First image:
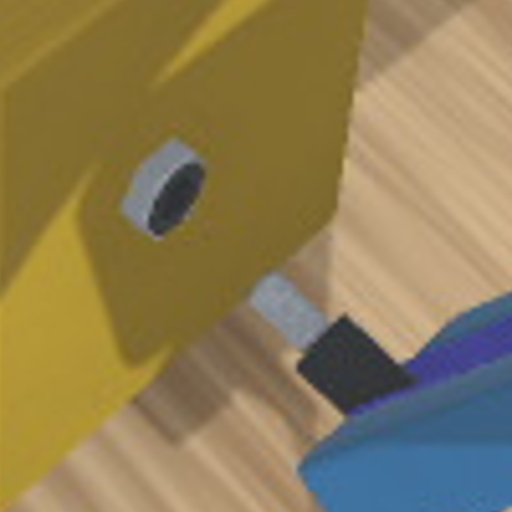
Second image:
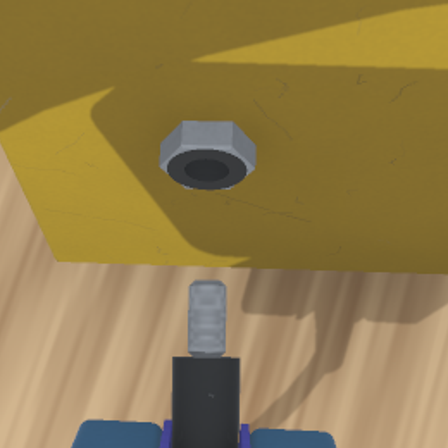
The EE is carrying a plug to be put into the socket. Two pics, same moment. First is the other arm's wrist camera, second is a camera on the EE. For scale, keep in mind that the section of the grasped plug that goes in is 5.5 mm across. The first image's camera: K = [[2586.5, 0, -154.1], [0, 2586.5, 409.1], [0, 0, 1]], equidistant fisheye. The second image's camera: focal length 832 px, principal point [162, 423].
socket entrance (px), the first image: [176, 198]
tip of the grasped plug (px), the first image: [257, 283]
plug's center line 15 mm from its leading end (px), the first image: [342, 362]
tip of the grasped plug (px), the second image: [207, 280]
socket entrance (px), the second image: [206, 170]
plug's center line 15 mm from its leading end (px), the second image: [205, 384]
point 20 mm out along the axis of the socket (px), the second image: [199, 306]
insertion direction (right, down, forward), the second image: [0.06, -0.98, 0.21]
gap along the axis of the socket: 14 mm
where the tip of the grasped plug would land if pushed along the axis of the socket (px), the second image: [212, 193]
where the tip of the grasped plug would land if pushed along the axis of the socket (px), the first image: [177, 230]
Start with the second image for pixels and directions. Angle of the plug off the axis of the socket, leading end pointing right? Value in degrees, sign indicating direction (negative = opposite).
-2
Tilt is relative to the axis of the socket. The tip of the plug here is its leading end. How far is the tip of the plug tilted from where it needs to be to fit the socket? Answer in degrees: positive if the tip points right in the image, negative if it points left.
-2°
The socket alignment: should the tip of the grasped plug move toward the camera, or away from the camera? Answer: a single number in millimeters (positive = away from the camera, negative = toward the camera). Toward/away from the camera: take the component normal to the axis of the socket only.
-7
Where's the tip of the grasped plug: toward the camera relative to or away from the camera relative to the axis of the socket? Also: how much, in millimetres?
away, 7 mm
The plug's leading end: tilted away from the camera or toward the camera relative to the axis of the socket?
toward
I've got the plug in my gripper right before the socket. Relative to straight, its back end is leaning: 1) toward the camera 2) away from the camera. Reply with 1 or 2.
2
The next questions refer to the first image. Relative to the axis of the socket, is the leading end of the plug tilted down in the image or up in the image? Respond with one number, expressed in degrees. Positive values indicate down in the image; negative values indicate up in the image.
-10
